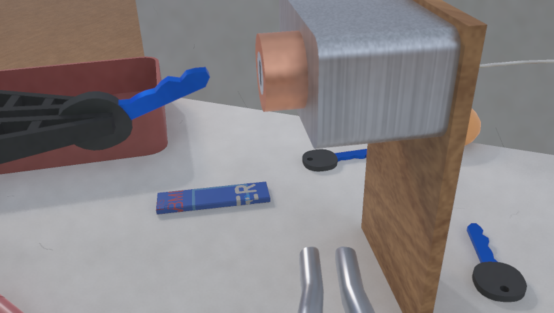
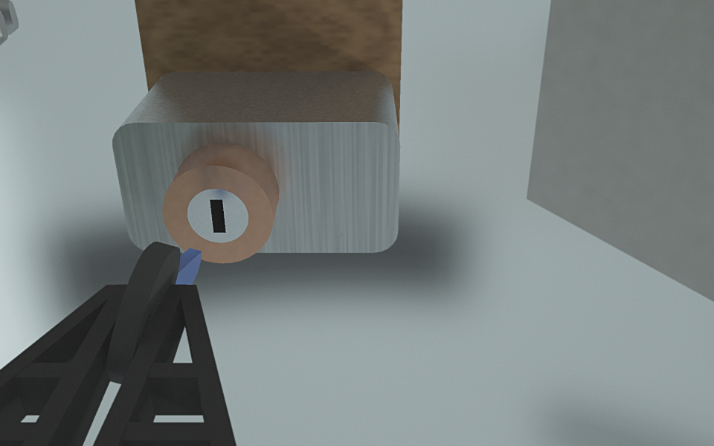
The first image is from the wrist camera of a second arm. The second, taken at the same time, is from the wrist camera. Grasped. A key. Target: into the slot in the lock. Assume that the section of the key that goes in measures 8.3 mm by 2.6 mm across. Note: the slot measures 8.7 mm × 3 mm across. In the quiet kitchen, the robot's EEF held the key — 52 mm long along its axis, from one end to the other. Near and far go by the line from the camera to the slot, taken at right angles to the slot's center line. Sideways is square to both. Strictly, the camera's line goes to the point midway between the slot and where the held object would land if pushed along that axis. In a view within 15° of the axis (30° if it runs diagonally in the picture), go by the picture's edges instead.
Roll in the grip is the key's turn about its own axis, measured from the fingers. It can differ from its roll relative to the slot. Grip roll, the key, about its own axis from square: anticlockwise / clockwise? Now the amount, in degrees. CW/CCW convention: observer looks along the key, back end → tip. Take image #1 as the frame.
Clockwise, 17°
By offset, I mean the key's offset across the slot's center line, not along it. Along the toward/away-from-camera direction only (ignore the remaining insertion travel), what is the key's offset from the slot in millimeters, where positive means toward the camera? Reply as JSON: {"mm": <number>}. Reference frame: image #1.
{"mm": 3.4}
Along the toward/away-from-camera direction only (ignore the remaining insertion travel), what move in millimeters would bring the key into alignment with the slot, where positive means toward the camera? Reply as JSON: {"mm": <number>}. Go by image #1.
{"mm": -3.4}
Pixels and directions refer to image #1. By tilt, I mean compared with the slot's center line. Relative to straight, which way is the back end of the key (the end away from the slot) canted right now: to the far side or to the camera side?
Far side
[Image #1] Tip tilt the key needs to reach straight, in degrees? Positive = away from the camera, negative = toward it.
+11°
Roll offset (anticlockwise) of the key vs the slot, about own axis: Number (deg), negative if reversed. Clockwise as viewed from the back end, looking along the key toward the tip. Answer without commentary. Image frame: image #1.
-17
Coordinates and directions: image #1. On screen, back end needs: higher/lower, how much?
Higher, 19°
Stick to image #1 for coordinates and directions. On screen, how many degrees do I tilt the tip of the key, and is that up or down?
19°, down
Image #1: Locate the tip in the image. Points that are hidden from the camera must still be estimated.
[207, 72]
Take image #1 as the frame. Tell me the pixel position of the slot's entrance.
[260, 73]
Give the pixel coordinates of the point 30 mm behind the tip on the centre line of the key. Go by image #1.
[125, 108]
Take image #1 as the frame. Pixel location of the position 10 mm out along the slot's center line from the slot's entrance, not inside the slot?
[230, 75]
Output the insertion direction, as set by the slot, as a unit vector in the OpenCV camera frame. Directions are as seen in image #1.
[0.99, -0.10, 0.12]
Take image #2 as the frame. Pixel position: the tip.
[193, 265]
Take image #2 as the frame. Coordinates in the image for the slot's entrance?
[217, 216]
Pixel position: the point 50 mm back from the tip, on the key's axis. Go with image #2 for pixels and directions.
[130, 327]
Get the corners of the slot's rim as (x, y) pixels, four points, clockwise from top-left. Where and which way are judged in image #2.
[209, 199], [222, 199], [226, 232], [213, 232]
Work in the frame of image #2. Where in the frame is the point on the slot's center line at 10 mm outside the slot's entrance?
[210, 237]
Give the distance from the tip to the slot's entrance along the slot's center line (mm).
17.3 mm
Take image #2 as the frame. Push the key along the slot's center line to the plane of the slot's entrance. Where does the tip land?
[208, 226]
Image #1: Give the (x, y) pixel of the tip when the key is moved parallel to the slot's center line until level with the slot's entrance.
[261, 67]
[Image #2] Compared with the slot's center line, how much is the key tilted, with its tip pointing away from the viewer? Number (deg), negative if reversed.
21
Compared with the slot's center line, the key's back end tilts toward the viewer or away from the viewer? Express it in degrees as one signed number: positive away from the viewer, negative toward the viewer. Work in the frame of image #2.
-21
